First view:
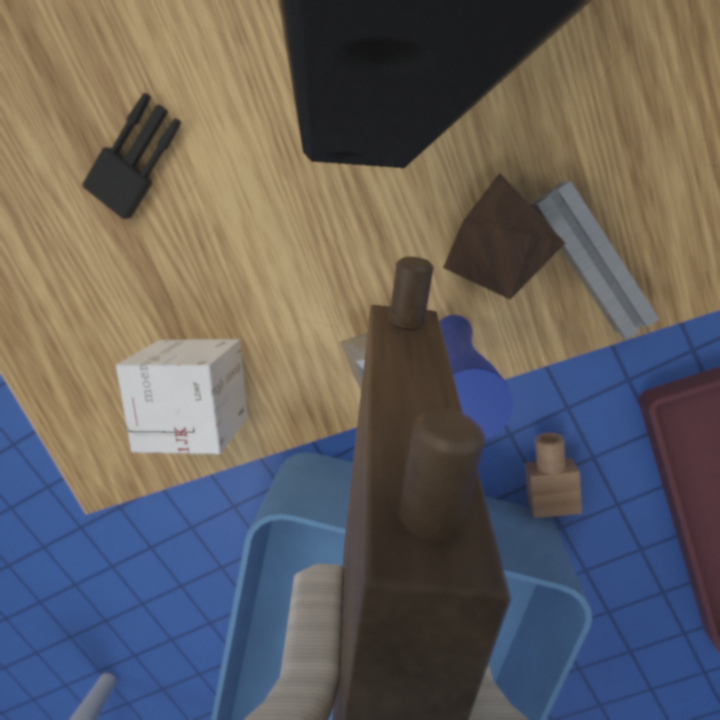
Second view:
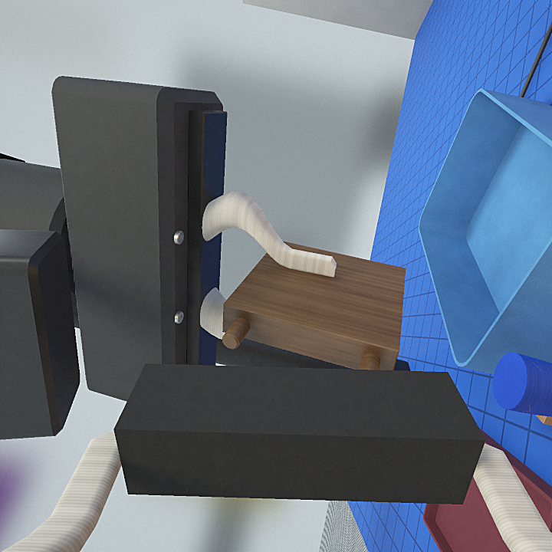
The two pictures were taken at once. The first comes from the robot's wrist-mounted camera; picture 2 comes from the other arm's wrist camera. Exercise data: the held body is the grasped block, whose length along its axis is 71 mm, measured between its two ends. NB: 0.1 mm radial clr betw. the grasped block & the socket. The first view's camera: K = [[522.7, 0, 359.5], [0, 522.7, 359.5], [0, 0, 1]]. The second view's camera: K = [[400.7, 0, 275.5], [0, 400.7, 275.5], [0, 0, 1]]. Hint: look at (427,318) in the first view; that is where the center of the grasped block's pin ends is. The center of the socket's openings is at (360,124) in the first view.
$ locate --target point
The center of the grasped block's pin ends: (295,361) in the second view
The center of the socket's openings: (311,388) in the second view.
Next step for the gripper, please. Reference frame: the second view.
Tilt the grasped block's rear end 17° left, pivoting on its leading end. Twist it 5° clockwise, as seen from its rear end. Move the grasped block 3.7 mm right and 8.6 mm toward the camera. Then push it straight in.
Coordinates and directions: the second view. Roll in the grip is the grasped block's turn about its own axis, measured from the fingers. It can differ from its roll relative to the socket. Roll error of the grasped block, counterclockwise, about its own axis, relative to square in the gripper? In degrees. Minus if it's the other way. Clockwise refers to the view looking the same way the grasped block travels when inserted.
1
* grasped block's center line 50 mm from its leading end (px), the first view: (380,597)
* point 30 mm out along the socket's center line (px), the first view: (346,382)
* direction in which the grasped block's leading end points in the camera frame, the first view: [0.09, -0.87, -0.48]
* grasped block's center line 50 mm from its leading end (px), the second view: (328,285)
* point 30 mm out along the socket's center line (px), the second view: (305,320)
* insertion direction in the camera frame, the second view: [-0.02, 0.45, -0.90]
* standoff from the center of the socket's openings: 21.2 mm
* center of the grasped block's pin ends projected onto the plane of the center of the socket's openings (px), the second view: (297,415)
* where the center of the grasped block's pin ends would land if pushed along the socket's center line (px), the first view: (443,125)
